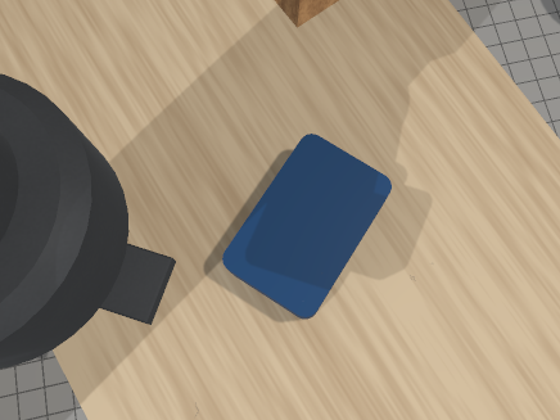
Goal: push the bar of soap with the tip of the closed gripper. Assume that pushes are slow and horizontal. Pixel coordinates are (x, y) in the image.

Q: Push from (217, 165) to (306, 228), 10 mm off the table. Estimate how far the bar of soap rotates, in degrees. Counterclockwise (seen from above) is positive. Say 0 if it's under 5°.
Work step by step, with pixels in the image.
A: In the image, it goes mostly right.
The center of mass is at (308, 226).
The push's line passes through the center of mass.
Pushing right, through the center of mass, slides it with almost no turn.
Answer: 0
